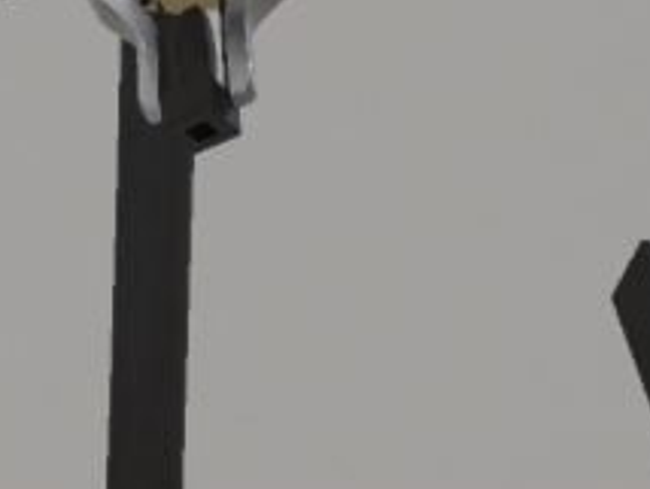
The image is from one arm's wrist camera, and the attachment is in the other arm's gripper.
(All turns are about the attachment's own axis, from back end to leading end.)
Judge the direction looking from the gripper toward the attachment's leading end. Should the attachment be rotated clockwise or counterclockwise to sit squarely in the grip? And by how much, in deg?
19° counterclockwise

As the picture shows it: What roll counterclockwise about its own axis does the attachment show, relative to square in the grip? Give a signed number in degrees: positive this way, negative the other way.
19

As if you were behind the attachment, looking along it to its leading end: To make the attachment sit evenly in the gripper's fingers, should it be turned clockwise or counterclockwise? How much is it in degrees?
19° counterclockwise

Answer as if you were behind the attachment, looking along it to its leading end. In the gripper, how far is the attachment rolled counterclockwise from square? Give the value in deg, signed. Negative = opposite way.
-19
